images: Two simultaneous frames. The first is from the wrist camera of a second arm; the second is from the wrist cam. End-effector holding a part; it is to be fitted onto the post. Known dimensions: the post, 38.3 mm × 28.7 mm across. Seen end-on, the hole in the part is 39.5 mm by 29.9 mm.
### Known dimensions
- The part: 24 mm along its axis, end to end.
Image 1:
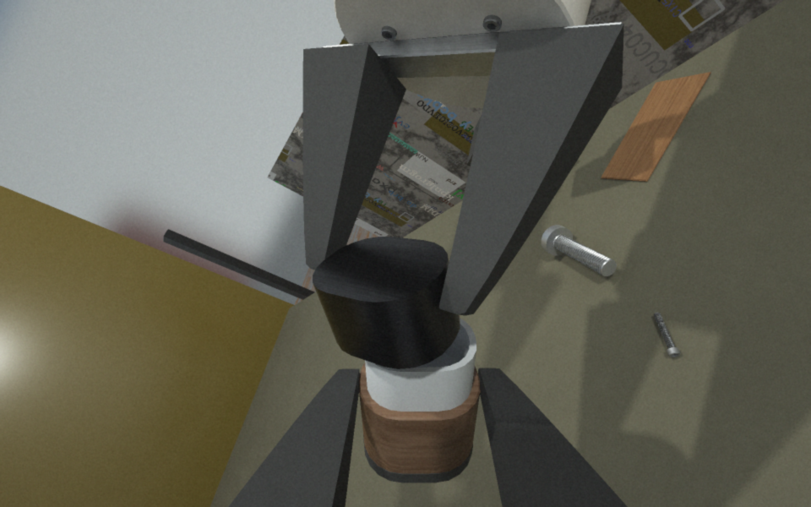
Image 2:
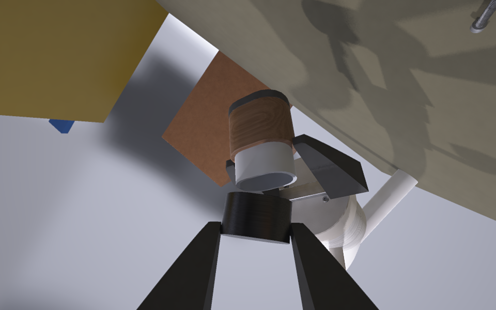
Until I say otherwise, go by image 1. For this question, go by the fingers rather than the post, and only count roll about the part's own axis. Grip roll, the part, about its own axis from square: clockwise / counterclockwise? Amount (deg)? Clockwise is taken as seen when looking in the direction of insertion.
0°
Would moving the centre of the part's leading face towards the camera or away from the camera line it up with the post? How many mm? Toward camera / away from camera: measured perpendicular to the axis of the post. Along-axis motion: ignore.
Away, 3.4 mm
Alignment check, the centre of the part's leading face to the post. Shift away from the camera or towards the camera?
Away
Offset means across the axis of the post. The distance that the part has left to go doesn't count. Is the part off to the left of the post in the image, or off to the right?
It's off to the left.
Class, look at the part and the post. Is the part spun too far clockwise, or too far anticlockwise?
clockwise
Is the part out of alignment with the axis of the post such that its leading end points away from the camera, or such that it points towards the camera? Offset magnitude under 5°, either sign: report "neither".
neither
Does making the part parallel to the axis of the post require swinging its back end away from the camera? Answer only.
No
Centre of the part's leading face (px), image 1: (396, 327)
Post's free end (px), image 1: (419, 339)
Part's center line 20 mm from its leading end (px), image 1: (381, 276)
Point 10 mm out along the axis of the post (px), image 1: (420, 316)
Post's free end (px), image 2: (266, 182)
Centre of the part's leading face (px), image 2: (259, 199)
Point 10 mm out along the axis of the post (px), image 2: (267, 198)
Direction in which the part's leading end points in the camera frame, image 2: [0.13, -0.92, 0.37]
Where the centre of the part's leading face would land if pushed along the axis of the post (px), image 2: (258, 186)
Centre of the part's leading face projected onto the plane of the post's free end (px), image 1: (397, 346)
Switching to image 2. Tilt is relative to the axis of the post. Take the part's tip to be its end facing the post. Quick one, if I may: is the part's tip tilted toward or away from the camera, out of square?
Toward
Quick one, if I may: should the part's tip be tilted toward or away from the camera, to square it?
Away
